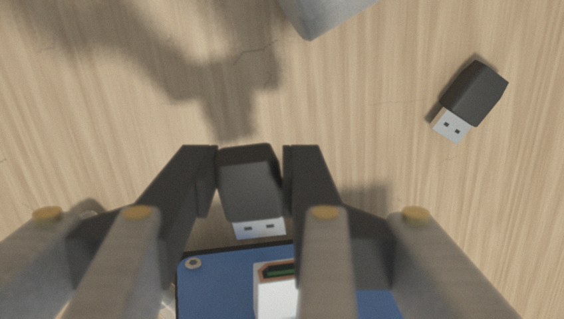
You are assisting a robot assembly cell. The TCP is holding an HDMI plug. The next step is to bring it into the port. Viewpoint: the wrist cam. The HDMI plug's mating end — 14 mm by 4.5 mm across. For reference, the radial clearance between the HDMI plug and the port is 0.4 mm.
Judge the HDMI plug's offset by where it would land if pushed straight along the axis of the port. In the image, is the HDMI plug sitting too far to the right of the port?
No
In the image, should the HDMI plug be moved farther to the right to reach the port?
Yes
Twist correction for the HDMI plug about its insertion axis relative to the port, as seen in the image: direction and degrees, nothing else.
counterclockwise 11.8°
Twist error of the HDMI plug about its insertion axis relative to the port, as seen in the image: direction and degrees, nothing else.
clockwise 11.8°
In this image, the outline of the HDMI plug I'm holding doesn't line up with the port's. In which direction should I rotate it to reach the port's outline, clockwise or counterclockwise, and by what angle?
Counterclockwise, 11.8°.
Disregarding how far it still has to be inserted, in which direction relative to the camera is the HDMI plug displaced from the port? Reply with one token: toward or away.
away
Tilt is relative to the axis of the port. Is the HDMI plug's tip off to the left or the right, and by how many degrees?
The right, 9.3°
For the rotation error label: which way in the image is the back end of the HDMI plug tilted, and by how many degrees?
Left, 9.3°
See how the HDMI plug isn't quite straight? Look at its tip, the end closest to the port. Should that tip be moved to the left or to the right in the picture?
Left
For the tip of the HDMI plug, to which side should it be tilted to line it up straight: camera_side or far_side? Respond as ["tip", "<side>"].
["tip", "camera_side"]
